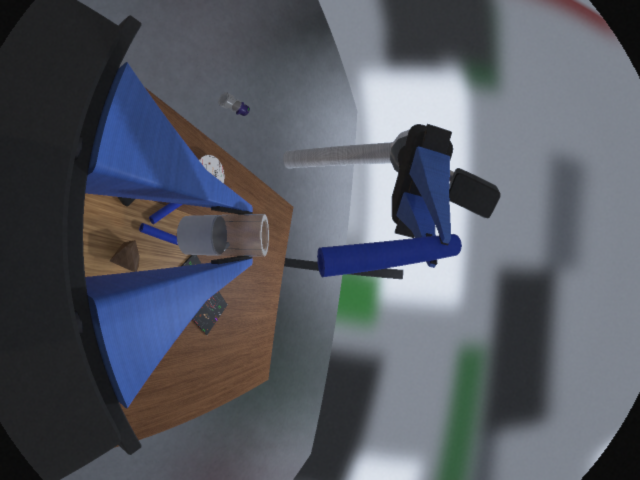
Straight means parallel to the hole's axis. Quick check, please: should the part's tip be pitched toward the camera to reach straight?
No
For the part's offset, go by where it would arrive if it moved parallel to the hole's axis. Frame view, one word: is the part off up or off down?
down
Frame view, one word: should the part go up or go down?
up
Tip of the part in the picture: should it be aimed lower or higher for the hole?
higher
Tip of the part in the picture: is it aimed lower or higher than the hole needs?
lower
